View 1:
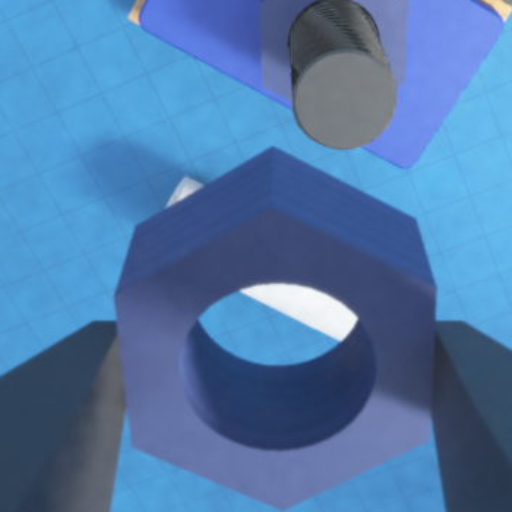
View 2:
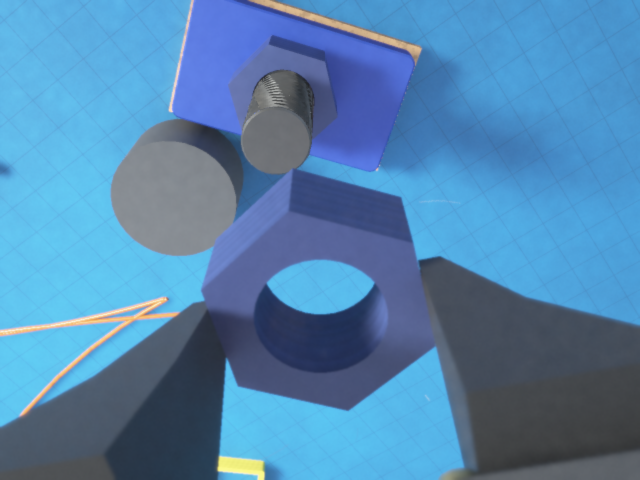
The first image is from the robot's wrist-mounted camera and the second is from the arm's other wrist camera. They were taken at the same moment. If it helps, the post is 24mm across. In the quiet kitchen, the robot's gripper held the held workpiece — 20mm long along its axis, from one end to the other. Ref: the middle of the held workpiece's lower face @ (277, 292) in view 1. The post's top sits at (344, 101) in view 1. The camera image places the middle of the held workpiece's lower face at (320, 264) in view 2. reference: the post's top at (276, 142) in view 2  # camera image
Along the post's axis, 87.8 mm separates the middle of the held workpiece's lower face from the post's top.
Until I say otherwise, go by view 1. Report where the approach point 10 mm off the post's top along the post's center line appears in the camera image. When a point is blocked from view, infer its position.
(347, 116)
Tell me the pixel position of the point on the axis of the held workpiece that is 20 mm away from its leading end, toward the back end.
(277, 369)
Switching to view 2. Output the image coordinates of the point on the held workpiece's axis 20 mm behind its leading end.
(320, 317)
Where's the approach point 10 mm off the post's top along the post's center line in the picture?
(274, 152)
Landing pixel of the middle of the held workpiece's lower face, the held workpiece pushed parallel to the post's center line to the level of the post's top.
(320, 132)
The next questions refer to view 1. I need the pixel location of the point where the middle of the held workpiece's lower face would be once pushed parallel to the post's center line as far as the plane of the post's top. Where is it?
(277, 101)
